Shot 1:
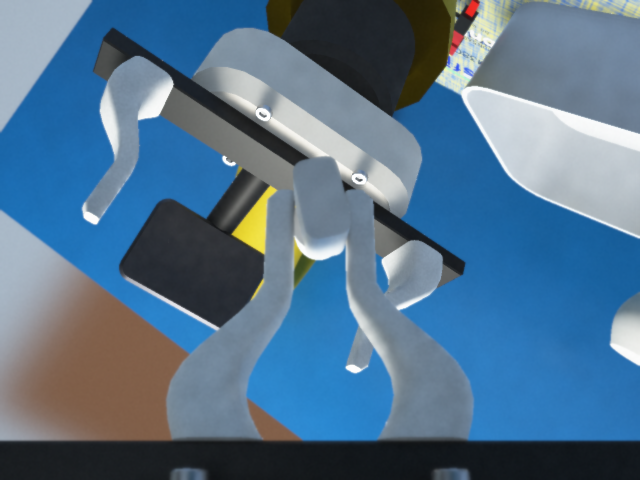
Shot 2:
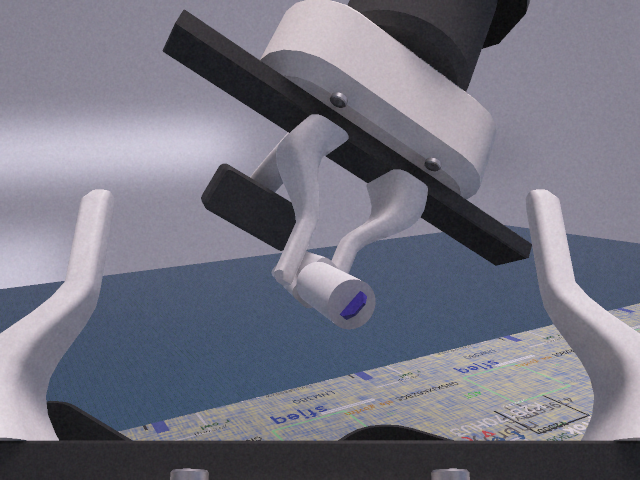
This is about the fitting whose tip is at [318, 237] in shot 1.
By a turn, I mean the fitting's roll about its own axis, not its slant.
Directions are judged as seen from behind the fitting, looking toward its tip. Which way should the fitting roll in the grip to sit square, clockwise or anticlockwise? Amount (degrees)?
12.8 degrees clockwise
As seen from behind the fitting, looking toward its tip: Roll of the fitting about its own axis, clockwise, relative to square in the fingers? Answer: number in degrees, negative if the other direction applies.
-12.8
